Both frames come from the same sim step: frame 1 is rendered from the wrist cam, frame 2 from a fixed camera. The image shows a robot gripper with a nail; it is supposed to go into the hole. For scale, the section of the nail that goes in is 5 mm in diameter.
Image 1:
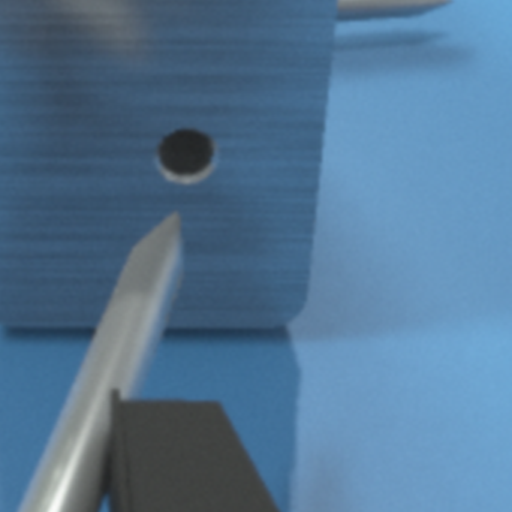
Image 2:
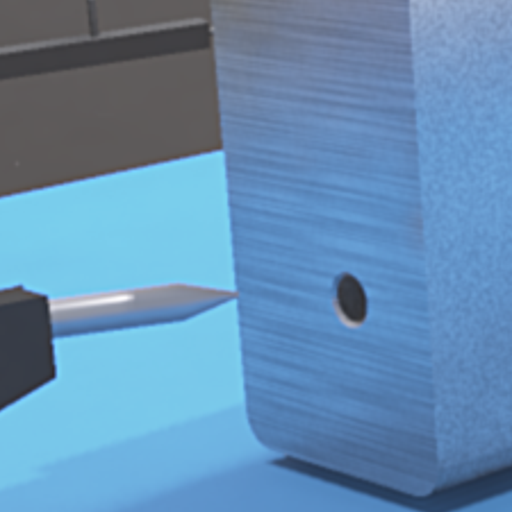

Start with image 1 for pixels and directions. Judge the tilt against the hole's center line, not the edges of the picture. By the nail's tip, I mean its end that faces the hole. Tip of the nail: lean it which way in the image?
Left
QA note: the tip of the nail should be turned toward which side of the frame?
Left
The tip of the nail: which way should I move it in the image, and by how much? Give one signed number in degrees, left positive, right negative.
20°
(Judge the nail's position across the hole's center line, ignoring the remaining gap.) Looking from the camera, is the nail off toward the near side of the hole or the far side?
Near side
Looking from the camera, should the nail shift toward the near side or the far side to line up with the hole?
Far side
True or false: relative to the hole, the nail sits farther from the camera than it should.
False
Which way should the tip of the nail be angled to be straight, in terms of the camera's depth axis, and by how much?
Toward the camera, 7°
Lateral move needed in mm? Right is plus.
2.4 mm
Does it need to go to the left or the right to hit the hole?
right
